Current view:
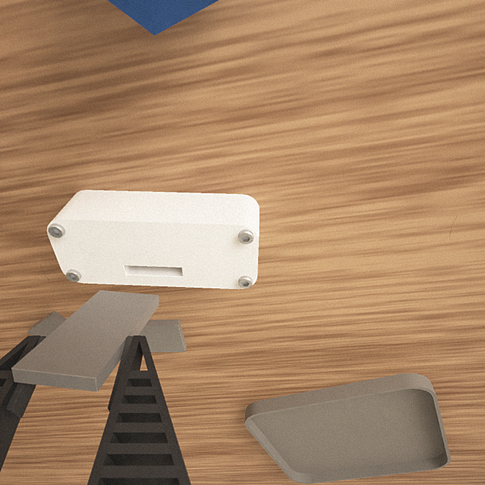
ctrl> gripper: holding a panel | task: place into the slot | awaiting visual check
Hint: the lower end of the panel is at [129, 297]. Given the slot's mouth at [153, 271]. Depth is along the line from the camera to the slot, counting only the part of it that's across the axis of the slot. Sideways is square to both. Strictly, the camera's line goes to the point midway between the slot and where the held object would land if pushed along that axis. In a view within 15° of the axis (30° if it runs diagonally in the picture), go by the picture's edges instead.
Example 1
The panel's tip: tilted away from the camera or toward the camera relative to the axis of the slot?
Away
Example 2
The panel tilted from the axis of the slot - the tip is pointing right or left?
Right
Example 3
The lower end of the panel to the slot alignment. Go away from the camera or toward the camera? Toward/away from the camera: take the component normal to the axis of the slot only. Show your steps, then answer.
Tip at [129, 297], slot at [153, 271]
Gap along the axis ≈ 15.5 mm
Pushed straight in, it lands at [139, 274]
Its miss has a component of 7.4 px away from the camera
Scale that way ≈ 1.54 px/mm
Offset = 7.4 / 1.54 = 4.8 mm
Final answer: Toward
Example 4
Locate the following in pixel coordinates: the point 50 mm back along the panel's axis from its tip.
[60, 373]
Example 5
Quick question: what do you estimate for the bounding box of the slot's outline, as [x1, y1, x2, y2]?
[123, 265, 182, 276]
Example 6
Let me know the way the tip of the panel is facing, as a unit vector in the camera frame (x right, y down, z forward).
[0.12, -0.31, 0.94]
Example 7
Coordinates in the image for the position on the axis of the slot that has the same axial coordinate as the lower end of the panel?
[144, 294]
